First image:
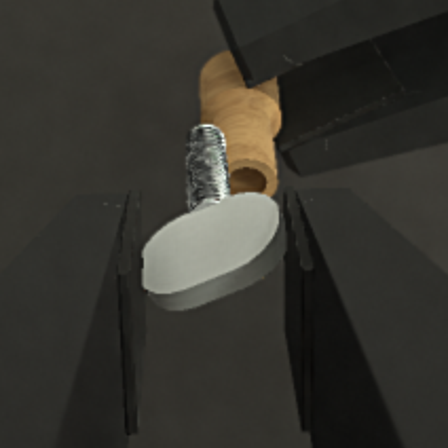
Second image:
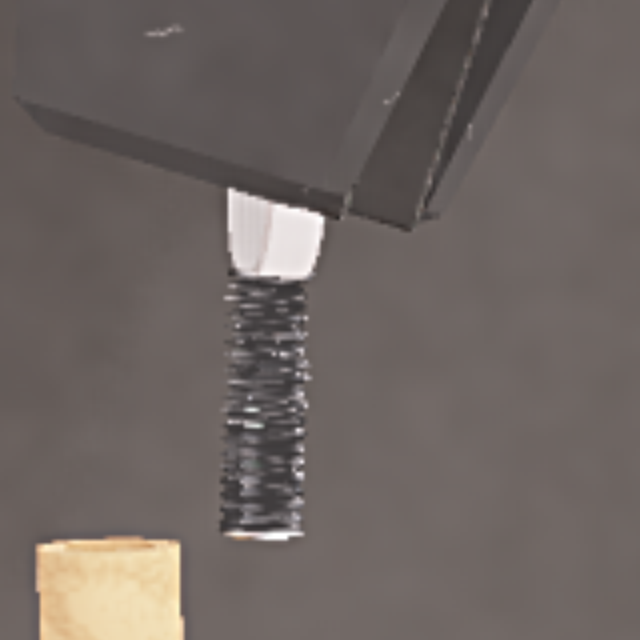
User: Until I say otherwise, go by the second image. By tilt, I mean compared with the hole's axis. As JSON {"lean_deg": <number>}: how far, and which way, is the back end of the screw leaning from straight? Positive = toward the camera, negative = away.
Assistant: {"lean_deg": 2}

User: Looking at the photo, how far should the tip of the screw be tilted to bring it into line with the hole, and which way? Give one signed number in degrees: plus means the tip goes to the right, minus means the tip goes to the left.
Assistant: 3°

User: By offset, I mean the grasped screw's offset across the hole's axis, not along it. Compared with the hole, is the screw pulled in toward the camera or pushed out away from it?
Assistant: Pushed out

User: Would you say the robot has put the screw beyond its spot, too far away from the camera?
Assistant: Yes

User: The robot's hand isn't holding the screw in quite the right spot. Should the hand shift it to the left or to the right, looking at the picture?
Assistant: It should shift it to the left.

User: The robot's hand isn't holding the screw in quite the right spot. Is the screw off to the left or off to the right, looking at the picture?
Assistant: It's off to the right.

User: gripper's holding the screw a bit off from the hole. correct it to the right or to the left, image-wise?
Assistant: to the left
